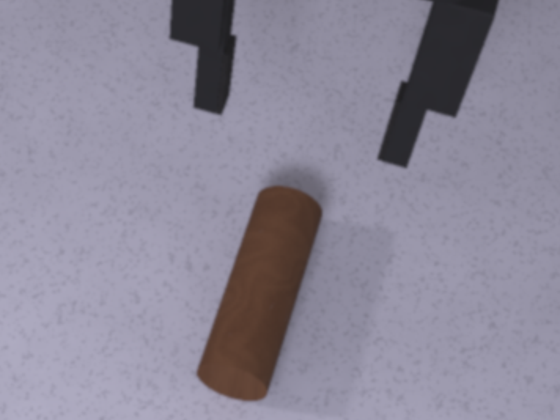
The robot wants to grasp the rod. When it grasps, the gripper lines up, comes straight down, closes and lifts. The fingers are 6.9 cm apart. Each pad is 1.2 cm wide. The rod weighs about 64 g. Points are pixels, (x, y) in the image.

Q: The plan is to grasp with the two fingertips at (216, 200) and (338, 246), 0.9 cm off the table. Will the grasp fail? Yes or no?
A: No
